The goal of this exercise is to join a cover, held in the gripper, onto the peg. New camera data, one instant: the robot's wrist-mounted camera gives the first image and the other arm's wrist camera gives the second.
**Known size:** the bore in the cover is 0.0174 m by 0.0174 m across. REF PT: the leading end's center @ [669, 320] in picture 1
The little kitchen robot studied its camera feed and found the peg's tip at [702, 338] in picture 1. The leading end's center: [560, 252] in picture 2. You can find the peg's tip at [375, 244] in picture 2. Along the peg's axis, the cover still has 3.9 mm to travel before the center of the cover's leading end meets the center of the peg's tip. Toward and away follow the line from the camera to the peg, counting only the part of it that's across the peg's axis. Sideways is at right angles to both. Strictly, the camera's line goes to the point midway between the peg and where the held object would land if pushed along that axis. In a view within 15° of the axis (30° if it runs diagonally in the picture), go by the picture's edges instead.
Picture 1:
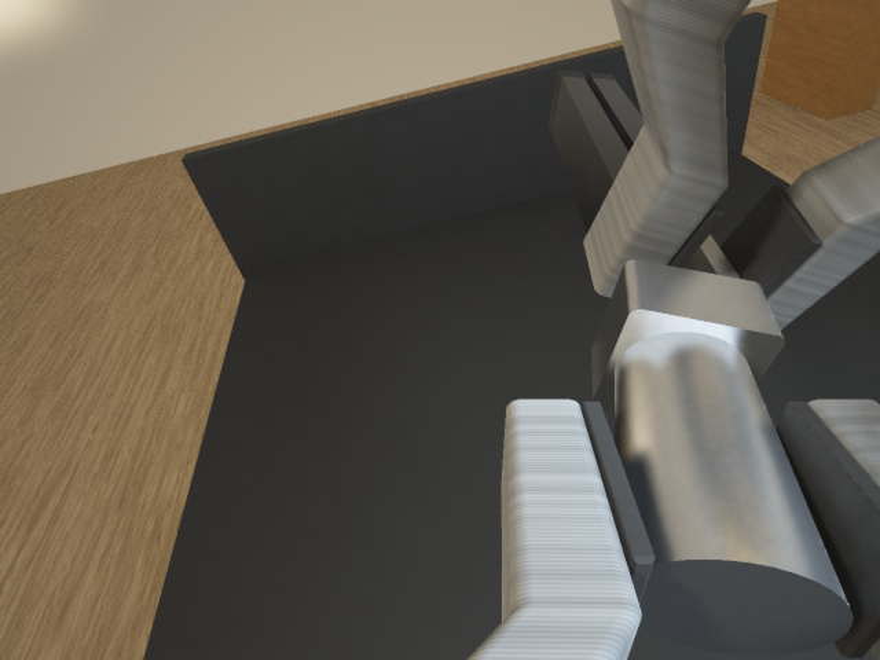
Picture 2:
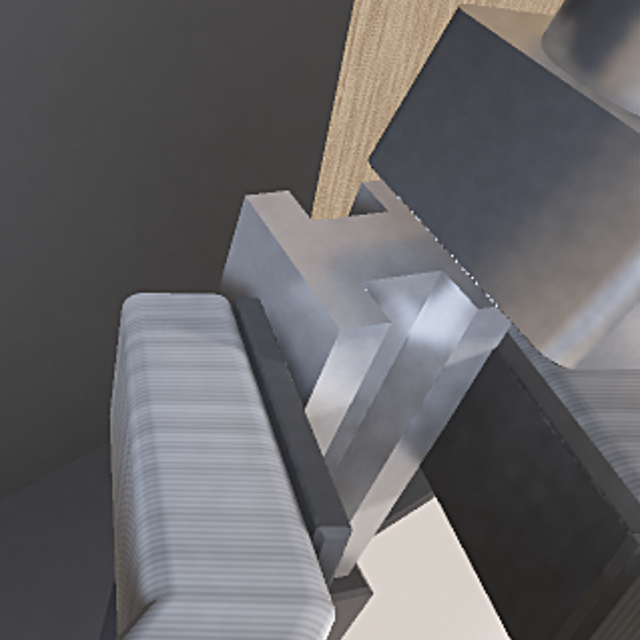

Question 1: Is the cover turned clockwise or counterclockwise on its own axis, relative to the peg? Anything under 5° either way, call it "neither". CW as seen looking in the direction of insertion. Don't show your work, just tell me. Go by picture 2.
neither
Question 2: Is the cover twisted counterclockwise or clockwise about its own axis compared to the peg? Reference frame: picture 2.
clockwise
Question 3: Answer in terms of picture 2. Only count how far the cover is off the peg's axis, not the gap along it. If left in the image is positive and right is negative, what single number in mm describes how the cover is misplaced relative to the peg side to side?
-11.7 mm
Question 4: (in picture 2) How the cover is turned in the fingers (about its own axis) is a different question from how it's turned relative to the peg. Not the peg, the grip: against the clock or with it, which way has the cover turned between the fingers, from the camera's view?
with
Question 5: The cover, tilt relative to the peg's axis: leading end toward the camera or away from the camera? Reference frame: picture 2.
toward
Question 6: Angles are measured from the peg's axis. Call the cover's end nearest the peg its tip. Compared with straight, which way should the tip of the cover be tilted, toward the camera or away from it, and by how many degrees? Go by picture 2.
Away from the camera, 8°
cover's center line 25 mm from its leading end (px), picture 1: [689, 426]
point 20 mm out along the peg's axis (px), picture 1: [743, 417]
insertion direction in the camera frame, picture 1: [0.03, -0.66, 0.75]
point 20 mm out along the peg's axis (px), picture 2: [469, 32]
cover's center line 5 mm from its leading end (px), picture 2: [603, 202]
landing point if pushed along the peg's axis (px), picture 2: [537, 288]
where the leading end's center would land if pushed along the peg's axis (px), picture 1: [662, 307]
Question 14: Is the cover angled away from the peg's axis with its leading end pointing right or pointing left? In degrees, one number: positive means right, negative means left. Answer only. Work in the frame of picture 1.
8
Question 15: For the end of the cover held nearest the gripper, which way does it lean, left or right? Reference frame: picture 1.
left
